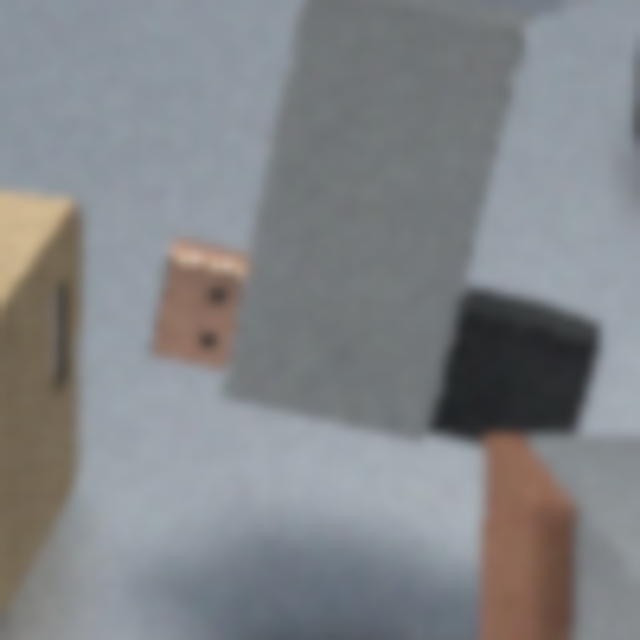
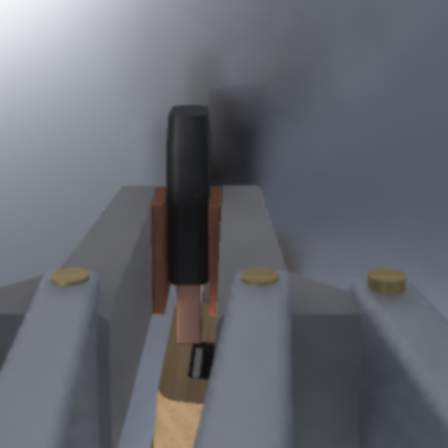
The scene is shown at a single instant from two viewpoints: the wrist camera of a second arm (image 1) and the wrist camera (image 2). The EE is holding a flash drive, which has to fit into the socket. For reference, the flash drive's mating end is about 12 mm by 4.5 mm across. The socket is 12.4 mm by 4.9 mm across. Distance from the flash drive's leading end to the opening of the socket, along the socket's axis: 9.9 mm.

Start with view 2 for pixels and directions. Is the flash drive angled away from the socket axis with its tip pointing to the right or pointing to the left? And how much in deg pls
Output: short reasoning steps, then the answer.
Tip at [190, 330]
30 mm back along its center line: [189, 181]
If it were straight, that would be at [204, 190]
The difference has a component of 16.8 px to the left
At about 5.34 px/mm, that's 16.8 / 5.34 = 3.1 mm
Its back end leans asin(3.1 / 30) = 6° that way, so its tip points to the right
Answer: Right, 6°

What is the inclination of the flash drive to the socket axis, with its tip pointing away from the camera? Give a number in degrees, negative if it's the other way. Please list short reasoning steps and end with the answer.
If it were straight, the flash drive would be seen about 56° from end-on
It's seen about 65° from end-on
Its back end leans 65 - 56 = 9° further from the camera, so its tip points nearer to the camera
Answer: -9

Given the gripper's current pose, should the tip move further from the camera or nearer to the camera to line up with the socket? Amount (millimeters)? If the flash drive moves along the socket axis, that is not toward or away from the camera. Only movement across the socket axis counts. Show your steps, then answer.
View 2: tip at [190, 330], socket at [202, 359]
View 1: tip at [161, 295], socket at [60, 337]
Let g be the gap along the axis, d the offset away from view 2's camera, and s the offset to the right in view 2
s ≈ -2.9 mm
In view 2 it looks 5.1 mm out along the axis: 0.81 g + 0.59 d + 0.01 s = 5.1
In view 1 it looks -5.7 mm across the axis (down is positive): 0.87 d + 0.49 s = -5.7
Solving: g = 9.9 mm, d = -4.9 mm
Answer: Further, 4.9 mm
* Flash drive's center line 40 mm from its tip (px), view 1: [549, 382]
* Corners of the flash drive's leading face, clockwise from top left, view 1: [174, 234], [155, 334], [148, 355], [167, 255]
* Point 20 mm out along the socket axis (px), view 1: [250, 363]
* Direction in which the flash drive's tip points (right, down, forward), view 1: [-0.97, -0.21, 0.12]
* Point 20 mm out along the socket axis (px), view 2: [211, 273]
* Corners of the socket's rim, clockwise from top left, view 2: [193, 340], [215, 342], [212, 380], [187, 377]
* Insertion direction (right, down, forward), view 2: [-0.10, 0.95, 0.29]
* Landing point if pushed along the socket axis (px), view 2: [186, 373]
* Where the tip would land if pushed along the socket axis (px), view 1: [68, 283]

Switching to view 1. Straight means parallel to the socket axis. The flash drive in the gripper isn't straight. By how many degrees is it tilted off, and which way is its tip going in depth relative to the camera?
10°, tip toward the camera
